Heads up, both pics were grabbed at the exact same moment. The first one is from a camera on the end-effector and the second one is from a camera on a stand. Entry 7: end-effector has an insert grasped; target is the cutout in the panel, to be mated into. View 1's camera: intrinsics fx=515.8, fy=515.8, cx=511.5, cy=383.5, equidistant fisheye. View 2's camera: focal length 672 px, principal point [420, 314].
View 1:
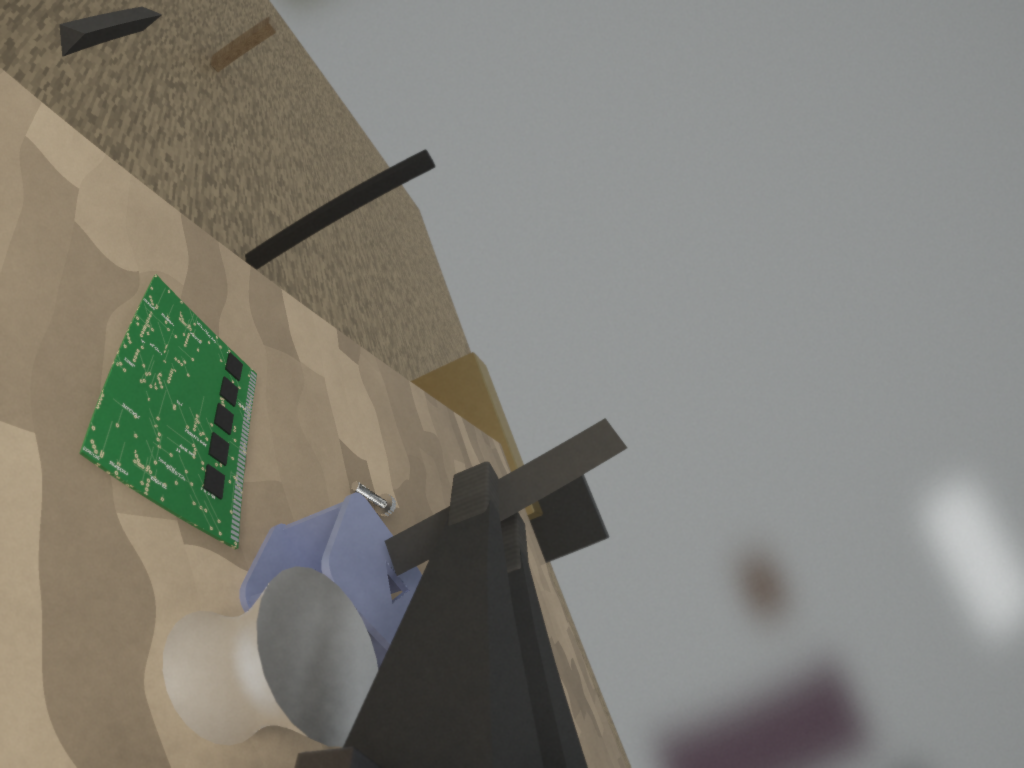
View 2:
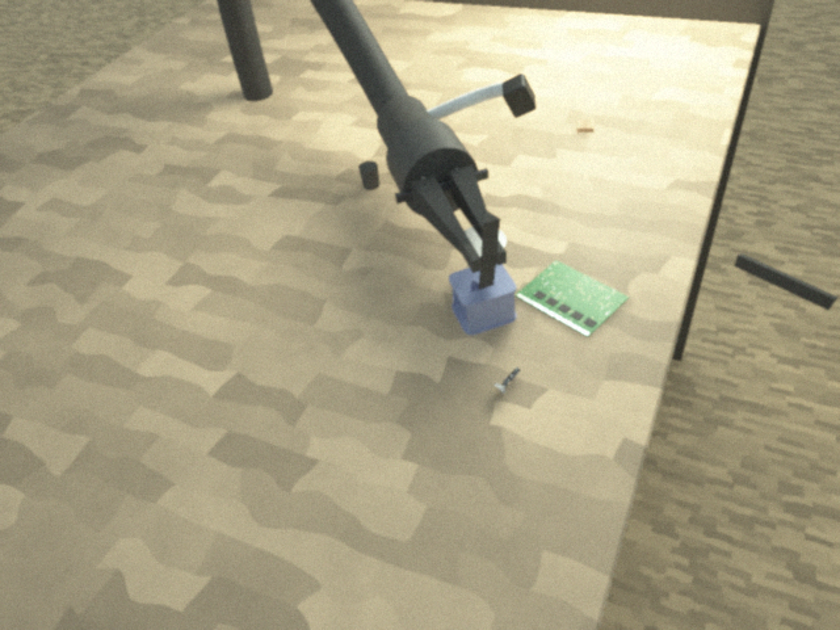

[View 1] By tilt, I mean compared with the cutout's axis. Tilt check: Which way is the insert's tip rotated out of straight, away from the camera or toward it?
The tip is rotated 9° toward the camera.
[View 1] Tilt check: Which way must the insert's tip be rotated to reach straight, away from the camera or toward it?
The tip must be rotated 9° away from the camera.
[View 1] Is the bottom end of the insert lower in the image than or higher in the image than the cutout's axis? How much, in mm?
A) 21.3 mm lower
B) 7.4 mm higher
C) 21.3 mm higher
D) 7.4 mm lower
B
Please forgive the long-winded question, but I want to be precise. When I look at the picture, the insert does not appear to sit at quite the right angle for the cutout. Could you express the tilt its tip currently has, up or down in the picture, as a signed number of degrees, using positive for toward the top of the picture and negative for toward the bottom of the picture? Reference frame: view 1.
-7°
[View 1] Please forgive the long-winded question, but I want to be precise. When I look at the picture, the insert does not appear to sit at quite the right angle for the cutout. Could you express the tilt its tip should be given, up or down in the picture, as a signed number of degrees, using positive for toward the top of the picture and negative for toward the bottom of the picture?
+7°
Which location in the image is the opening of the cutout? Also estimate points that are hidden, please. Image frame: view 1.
[396, 584]
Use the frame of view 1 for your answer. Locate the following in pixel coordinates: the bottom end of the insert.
[395, 561]
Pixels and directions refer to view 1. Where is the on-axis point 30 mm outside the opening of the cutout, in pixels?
[471, 557]
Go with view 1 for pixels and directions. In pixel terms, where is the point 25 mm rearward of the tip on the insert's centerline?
[457, 529]
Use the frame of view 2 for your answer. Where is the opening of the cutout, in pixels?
[476, 286]
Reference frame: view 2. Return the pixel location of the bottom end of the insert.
[484, 284]
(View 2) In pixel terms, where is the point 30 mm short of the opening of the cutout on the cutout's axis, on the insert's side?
[474, 261]
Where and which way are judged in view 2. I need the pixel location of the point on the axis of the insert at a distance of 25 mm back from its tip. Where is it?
[485, 266]
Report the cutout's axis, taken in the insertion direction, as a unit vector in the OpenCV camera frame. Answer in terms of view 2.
[0.11, 0.69, 0.71]
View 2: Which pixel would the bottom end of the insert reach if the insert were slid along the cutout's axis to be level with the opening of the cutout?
[484, 287]
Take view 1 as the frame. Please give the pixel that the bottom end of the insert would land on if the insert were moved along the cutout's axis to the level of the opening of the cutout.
[387, 564]
